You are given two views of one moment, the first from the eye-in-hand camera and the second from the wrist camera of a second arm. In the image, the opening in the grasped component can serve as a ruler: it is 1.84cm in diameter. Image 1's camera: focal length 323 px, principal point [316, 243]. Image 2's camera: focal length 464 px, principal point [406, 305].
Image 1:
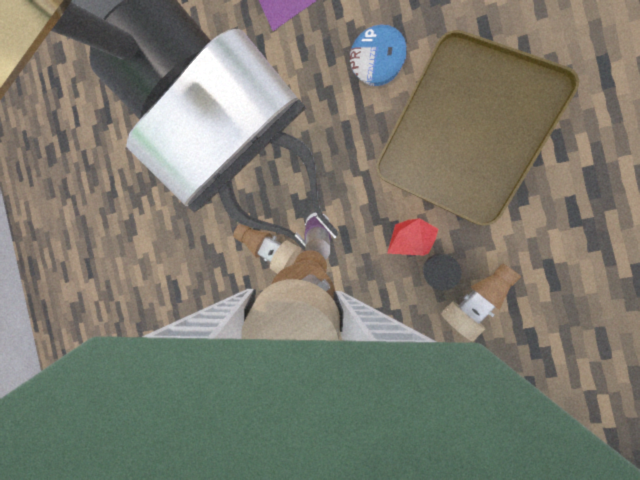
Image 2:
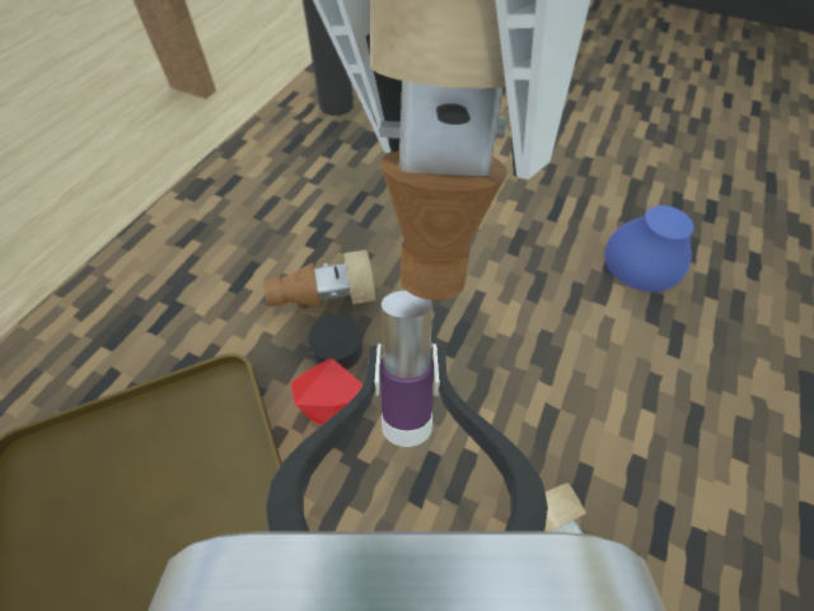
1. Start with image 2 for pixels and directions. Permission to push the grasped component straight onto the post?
Not yet. Swing the grasped component's back end 3 degrees left and 4 degrees to the far side, pivoting on its leading end. Shift the grasped component 8.4 mm left and 3.3 mm to the near side. Then push it straight on.
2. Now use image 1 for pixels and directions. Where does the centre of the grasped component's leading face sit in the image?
[310, 265]
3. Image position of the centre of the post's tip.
[317, 250]
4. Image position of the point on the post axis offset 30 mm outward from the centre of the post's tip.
[317, 270]
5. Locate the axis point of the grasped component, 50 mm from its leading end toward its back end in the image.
[299, 304]
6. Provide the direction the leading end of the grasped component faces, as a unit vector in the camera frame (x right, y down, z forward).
[0.09, -0.33, 0.94]
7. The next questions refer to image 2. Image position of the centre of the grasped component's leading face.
[432, 281]
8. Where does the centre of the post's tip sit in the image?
[406, 303]
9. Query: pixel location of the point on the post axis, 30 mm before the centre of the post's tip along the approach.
[406, 219]
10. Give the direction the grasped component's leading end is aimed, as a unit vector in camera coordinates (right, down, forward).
[-0.05, 0.80, 0.60]
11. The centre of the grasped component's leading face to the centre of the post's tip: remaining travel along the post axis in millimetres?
6.8 mm
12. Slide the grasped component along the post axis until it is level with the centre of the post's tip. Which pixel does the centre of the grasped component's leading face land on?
[431, 298]
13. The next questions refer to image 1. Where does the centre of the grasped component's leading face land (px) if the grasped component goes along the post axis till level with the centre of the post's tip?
[310, 261]
